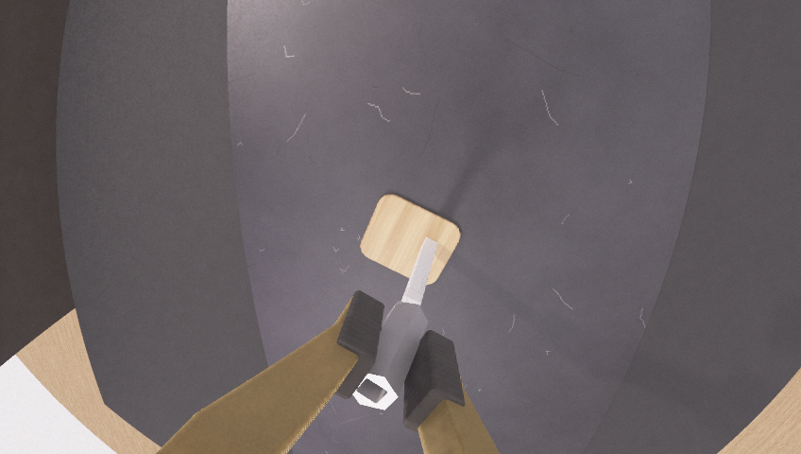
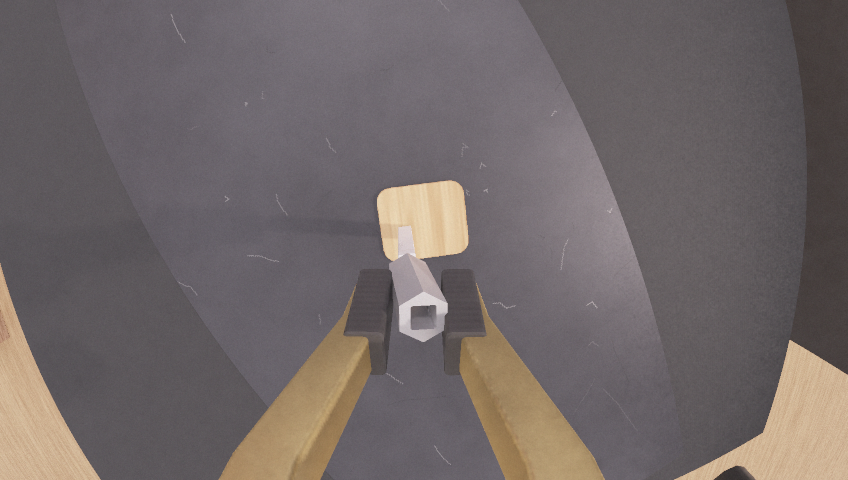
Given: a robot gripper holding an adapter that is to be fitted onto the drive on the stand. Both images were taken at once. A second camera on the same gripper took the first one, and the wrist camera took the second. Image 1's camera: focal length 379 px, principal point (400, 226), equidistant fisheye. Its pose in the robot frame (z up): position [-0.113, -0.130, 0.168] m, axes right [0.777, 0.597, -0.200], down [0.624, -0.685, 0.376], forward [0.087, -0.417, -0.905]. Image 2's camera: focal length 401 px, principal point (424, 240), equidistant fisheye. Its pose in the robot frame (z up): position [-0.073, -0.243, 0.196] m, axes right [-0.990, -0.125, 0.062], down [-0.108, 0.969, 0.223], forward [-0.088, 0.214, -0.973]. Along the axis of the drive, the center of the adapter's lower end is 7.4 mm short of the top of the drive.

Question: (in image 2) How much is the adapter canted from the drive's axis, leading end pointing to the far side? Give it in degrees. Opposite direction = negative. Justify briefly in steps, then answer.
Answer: Leading end at (407, 272)
30 mm back along its center line: (419, 306)
If it were straight, that would be at (409, 305)
The difference has a component of 1.6 px to the far side
At about 3.38 px/mm, that's 1.6 / 3.38 = 0.5 mm
Its tail end leans asin(0.5 / 30) = 1° that way, so its leading end points to the near side
Final answer: -1
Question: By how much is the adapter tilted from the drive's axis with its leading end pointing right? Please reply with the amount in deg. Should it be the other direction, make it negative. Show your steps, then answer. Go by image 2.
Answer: Leading end at (407, 272)
30 mm back along its center line: (419, 306)
If it were straight, that would be at (409, 305)
The difference has a component of 9.6 px right
At about 3.67 px/mm, that's 9.6 / 3.67 = 2.6 mm
Its tail end leans asin(2.6 / 30) = 5° that way, so its leading end points left
Final answer: -5
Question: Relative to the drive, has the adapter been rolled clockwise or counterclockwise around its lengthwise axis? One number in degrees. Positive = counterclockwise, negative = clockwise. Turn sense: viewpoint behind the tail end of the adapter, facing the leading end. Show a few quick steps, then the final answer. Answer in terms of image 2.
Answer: Across its leading end, its midline runs from (389, 273) to (425, 271)
Matched to the drive, that would run from (389, 275) to (425, 269)
So it's rolled about 7° clockwise
Final answer: -7
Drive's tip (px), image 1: (409, 307)
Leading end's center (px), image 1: (407, 317)
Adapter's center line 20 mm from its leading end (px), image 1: (390, 352)
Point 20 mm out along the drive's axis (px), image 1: (397, 342)
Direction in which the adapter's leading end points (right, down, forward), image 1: [0.27, -0.32, 0.91]
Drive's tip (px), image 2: (407, 263)
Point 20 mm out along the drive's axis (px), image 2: (409, 281)
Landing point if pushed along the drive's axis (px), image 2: (406, 266)
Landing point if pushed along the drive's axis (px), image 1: (411, 305)
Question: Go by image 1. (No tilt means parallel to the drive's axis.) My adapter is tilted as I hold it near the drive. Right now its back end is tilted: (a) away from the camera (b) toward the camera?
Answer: b
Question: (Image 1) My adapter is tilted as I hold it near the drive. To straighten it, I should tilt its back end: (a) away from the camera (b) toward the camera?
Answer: a
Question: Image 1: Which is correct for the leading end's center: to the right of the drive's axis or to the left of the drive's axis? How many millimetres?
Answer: 0.7 mm right
